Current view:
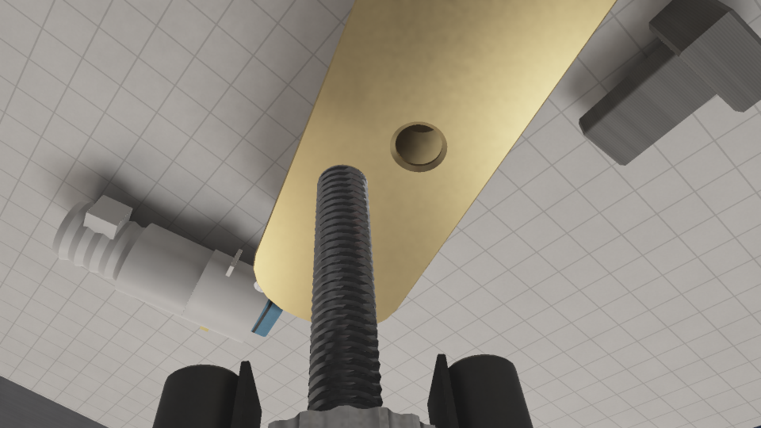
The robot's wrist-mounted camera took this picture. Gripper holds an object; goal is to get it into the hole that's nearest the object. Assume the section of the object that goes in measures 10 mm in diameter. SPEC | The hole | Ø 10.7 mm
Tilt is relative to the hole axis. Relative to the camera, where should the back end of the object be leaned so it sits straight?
Toward the camera
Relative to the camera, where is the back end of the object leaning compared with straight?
Away from the camera
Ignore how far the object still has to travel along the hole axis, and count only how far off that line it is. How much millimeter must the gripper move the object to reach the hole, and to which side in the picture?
14 mm to the right
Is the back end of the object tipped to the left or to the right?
right
